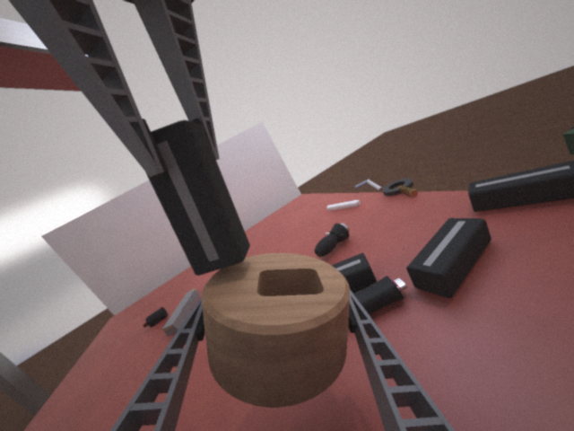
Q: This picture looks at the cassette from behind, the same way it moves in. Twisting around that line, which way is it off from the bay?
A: Clockwise.
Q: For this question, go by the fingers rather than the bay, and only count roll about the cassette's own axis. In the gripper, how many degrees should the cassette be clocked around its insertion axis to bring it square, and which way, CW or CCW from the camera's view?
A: 26° CW
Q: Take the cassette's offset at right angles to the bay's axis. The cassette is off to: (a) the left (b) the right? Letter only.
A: a
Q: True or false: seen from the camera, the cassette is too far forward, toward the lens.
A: False
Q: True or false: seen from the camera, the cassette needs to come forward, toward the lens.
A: True
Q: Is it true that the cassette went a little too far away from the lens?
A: Yes
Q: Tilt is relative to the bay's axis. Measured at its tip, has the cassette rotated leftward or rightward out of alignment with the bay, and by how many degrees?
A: Rightward, 18°
